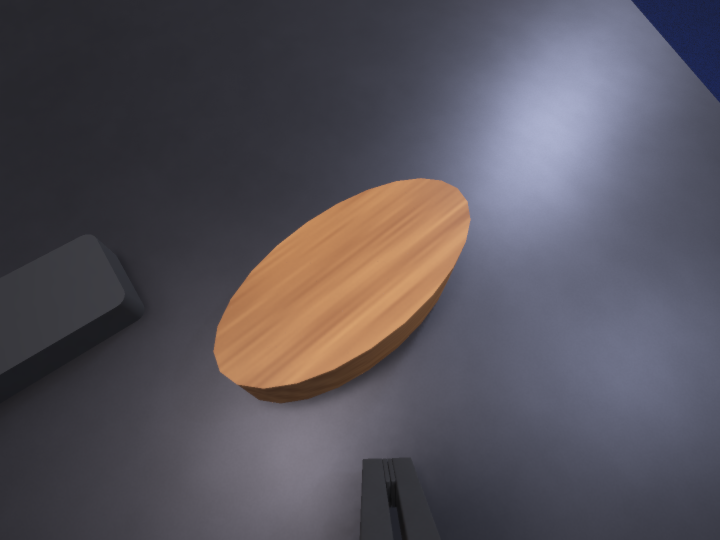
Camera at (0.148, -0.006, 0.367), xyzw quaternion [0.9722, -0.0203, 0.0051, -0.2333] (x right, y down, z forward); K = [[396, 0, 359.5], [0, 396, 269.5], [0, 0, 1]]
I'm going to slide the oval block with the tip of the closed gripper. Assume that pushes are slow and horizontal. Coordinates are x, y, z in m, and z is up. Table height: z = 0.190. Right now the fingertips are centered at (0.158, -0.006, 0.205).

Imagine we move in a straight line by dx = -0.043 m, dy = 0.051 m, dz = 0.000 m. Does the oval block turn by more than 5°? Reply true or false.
true

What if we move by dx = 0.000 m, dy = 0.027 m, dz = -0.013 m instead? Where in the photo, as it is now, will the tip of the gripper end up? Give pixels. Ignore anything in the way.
(380, 399)
